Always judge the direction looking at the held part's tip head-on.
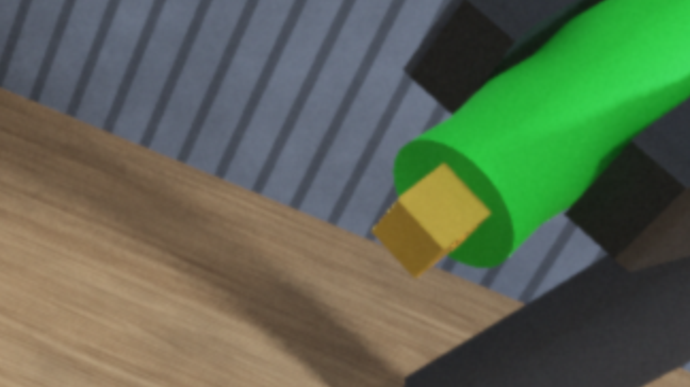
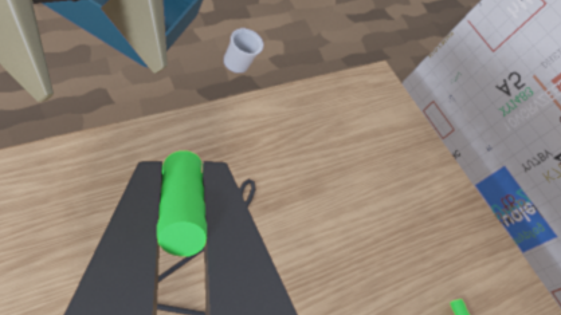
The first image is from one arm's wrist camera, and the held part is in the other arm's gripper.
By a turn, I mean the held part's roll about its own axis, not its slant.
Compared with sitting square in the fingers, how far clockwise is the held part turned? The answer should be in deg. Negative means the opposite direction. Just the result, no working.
7

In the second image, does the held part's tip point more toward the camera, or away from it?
away

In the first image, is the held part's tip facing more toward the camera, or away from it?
toward
